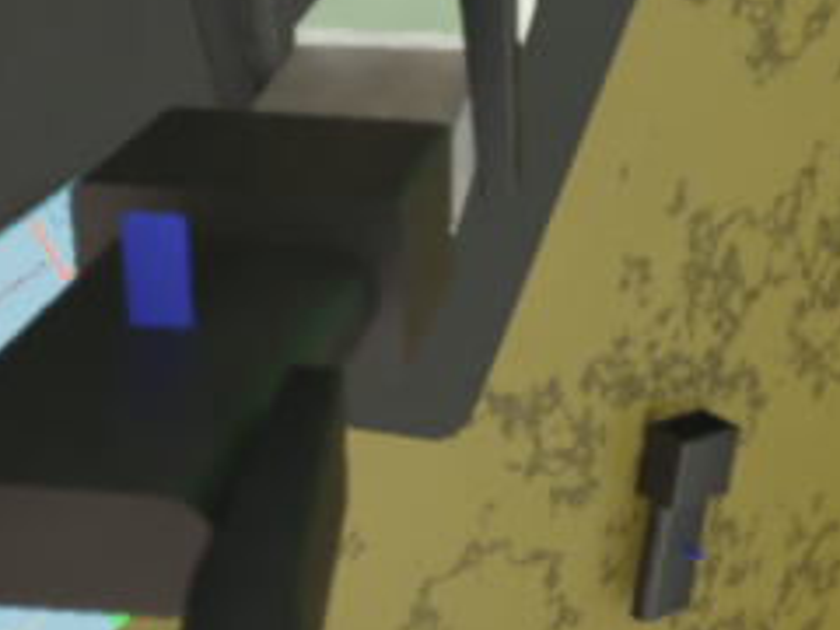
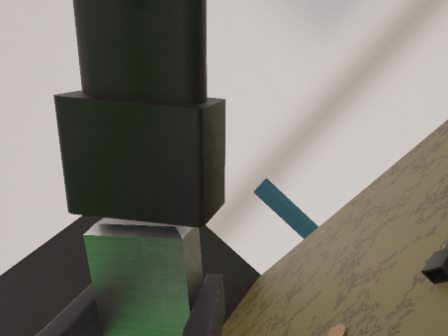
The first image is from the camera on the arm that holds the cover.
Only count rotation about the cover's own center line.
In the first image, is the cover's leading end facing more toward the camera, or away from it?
Away
